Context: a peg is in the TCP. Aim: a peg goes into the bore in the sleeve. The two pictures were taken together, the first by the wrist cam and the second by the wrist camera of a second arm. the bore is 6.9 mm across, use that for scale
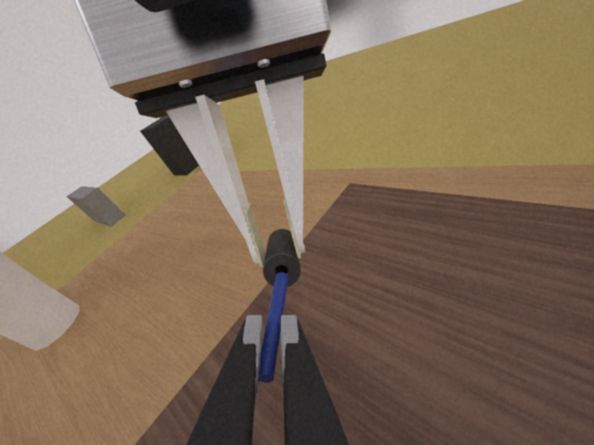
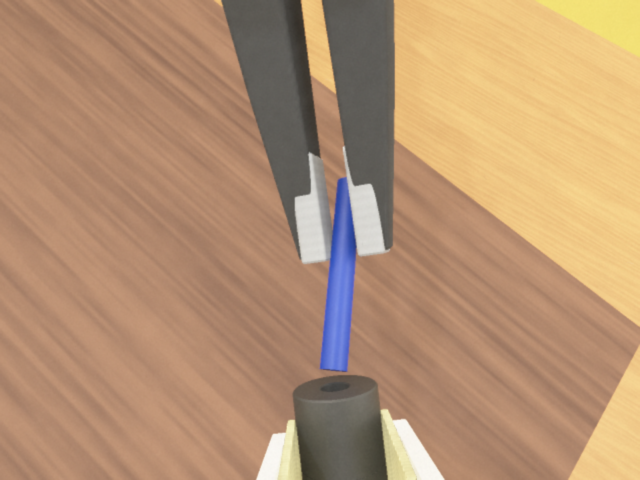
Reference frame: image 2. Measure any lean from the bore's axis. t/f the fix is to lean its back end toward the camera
true
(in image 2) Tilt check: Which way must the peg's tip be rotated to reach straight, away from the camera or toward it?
The tip must be rotated 18° away from the camera.
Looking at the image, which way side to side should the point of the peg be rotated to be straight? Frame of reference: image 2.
Right
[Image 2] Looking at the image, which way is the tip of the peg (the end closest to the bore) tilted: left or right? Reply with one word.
left
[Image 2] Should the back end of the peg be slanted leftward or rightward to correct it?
It should be slanted leftward.
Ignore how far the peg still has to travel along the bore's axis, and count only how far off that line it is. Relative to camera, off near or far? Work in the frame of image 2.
Far
